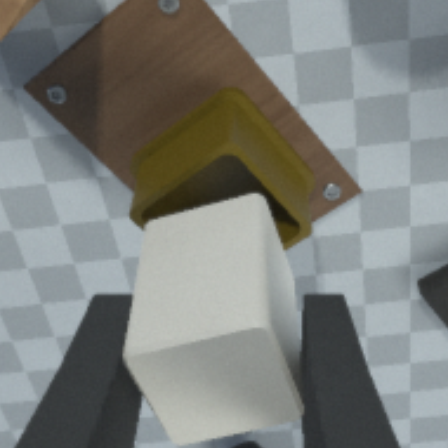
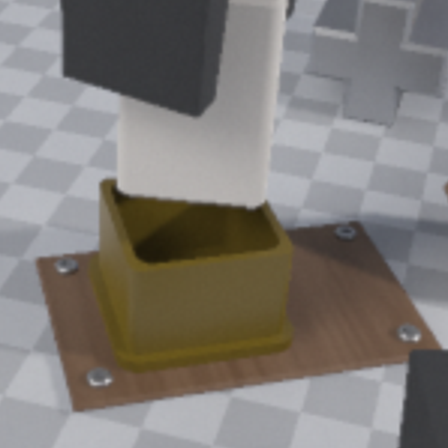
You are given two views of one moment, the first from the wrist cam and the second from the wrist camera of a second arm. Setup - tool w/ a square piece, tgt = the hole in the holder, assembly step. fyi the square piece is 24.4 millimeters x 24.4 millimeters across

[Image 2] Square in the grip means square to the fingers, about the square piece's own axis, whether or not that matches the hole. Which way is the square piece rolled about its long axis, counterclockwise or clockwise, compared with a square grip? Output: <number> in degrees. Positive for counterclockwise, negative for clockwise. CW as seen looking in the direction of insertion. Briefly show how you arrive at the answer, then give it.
Across its leading end, its midline runs from (131, 158) to (263, 171)
Square in the fingers, that would run from (136, 148) to (259, 181)
So it's rolled about 17° counterclockwise
Answer: 17

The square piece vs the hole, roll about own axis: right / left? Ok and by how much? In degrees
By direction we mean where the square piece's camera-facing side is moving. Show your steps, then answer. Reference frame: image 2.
Across its leading end, its midline runs from (131, 158) to (263, 171)
Matched to the hole, that would run from (132, 170) to (260, 158)
So it's rolled about 21° left
Answer: left, 21 degrees

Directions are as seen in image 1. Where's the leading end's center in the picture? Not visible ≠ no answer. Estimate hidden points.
(221, 252)

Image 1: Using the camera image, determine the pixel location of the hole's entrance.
(221, 222)

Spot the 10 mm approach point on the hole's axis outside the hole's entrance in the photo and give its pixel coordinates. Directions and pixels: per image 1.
(220, 251)

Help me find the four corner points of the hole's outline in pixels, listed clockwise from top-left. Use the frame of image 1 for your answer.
(135, 215), (230, 148), (305, 230), (214, 287)

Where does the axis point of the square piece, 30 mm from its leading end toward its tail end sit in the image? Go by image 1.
(217, 362)

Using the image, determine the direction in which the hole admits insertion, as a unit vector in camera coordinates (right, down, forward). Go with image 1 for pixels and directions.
[-0.02, -0.60, 0.80]

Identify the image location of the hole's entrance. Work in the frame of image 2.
(193, 214)

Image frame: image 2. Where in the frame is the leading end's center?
(197, 164)

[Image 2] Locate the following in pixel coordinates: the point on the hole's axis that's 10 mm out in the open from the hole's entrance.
(196, 166)

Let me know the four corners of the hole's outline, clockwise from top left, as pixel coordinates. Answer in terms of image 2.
(107, 183), (241, 169), (284, 248), (138, 265)

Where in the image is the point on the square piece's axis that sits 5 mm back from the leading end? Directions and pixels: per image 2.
(198, 139)

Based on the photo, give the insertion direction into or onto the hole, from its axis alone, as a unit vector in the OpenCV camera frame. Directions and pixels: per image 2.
[-0.06, 0.79, 0.61]

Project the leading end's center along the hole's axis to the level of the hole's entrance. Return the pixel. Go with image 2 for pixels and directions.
(194, 215)

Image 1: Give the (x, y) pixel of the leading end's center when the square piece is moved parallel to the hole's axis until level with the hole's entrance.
(222, 222)
